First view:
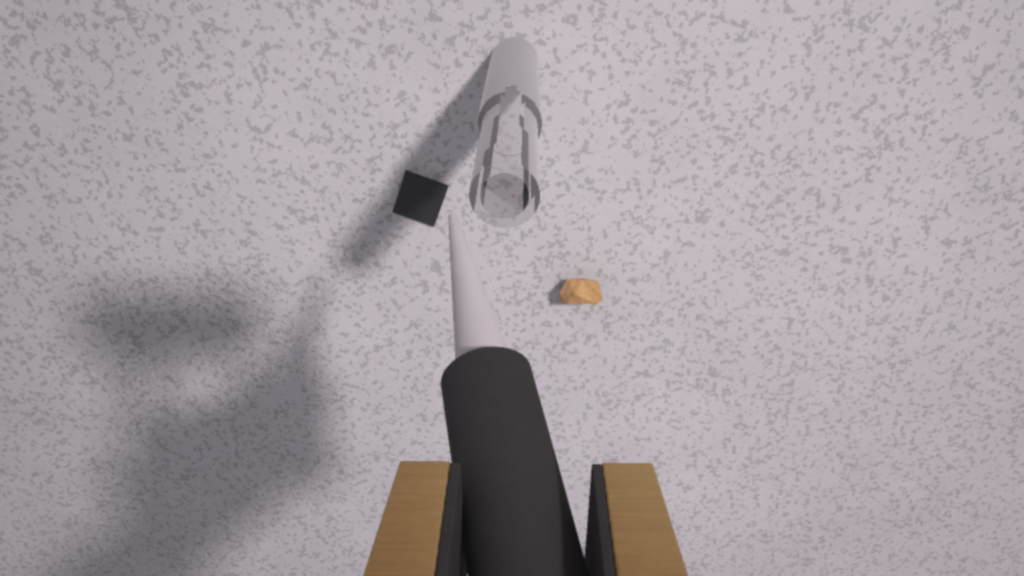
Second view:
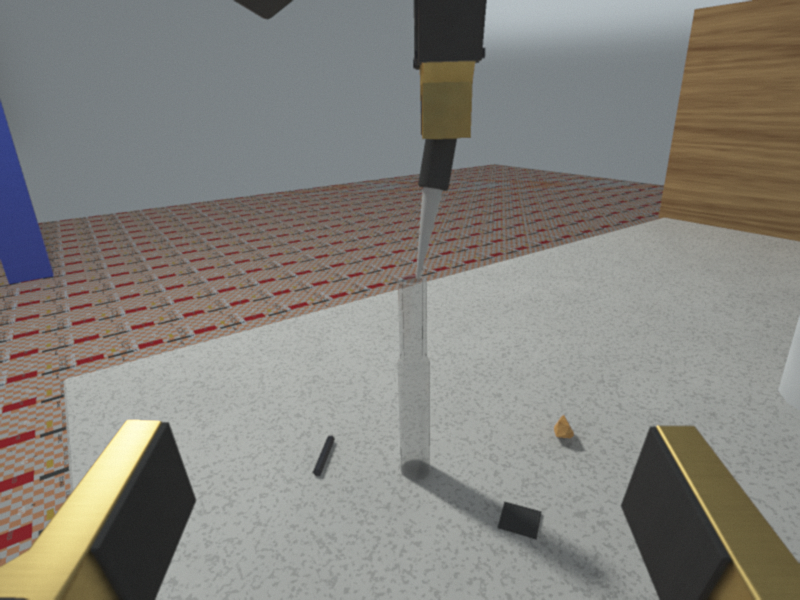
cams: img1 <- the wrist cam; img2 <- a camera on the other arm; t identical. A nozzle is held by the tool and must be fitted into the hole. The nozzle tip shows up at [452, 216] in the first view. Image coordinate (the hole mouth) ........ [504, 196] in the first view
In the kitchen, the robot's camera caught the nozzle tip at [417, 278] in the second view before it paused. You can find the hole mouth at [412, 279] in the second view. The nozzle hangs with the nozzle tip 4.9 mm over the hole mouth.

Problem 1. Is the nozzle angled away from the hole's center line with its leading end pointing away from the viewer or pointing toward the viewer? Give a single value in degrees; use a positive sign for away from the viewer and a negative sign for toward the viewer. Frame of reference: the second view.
-12
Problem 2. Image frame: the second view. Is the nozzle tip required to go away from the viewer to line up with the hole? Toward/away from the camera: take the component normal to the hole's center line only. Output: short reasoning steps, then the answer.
The second view: leading end at [417, 278], hole at [412, 279]
The first view: leading end at [452, 216], hole at [504, 196]
Let g be the gap along the axis, d the offset away from the second view's camera, and s the offset to the right in the second view
s ≈ 3.2 mm
In the second view it looks 0.5 mm out along the axis: 0.94 g + 0.35 d = 0.5
In the first view it looks -11.7 mm across the axis (right is positive): 1.0 d + 0.07 s = -11.7
Solving: g = 5.0 mm, d = -11.9 mm
Answer: yes
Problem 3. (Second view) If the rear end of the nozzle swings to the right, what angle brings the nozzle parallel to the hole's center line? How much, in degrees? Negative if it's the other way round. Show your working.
Leading end at [417, 278]
50 mm back along its center line: [433, 186]
If it were straight, that would be at [416, 186]
The difference has a component of 17.2 px to the right
At about 1.93 px/mm, that's 17.2 / 1.93 = 8.9 mm
Its rear end leans asin(8.9 / 50) = 10° that way, so its leading end points to the left
Answer: -10
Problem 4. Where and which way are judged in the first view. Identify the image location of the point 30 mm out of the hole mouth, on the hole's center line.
[500, 257]
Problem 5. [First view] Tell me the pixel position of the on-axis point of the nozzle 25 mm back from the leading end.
[467, 287]
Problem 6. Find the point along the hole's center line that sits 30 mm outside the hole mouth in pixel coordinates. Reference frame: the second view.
[411, 228]
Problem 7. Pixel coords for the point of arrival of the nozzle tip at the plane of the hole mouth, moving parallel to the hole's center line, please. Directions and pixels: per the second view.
[417, 287]
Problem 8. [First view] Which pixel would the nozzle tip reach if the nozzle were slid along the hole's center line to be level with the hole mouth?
[454, 207]
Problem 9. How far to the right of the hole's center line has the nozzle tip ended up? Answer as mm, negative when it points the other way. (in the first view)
-11.3
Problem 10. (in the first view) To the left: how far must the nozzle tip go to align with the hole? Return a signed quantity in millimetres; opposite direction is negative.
-11.3
